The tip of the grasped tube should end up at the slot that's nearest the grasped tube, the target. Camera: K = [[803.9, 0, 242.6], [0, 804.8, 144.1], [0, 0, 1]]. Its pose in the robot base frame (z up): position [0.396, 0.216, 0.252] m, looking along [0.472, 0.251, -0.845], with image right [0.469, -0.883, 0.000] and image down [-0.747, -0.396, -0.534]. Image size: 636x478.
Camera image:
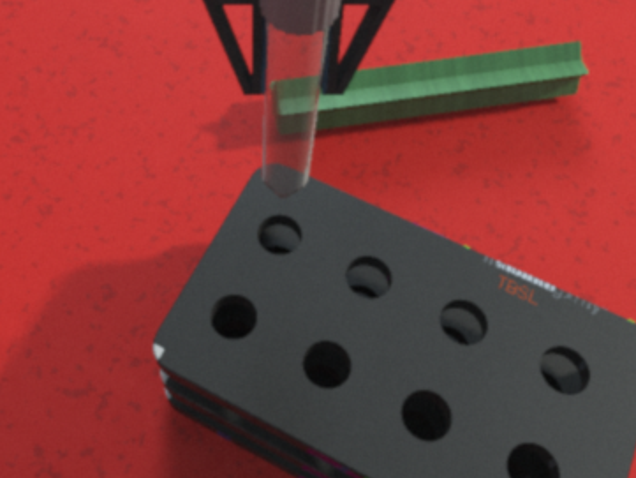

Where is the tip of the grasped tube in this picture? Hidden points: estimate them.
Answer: (283, 193)
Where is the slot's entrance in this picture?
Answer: (279, 234)
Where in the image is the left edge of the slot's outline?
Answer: (257, 232)
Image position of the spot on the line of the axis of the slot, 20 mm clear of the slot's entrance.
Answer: (283, 193)
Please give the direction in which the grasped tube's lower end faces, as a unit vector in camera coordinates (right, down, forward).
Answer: [0.00, 0.53, 0.85]
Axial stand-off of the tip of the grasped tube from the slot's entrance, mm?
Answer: 14.7 mm
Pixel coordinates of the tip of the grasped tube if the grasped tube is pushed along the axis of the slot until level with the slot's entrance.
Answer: (280, 224)
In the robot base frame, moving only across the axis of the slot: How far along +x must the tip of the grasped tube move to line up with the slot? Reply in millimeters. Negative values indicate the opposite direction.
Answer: -2.6
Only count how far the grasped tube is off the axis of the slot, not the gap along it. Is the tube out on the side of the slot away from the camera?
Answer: Yes
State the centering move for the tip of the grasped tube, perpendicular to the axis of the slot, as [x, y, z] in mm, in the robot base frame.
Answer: [-2.6, -1.0, 0.0]
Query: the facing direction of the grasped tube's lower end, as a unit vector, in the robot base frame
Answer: [0.00, 0.00, -1.00]
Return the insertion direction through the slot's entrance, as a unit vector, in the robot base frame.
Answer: [0.00, 0.00, -1.00]
